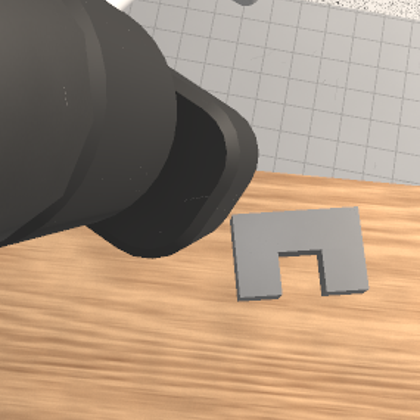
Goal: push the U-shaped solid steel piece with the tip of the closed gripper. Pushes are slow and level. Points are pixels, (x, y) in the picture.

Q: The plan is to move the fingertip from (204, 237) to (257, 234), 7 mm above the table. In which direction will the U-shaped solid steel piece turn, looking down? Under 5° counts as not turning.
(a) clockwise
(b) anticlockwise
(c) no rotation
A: a

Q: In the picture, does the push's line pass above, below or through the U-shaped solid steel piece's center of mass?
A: Above it

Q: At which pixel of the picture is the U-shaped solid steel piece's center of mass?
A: (297, 249)

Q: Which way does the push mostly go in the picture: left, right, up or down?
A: right
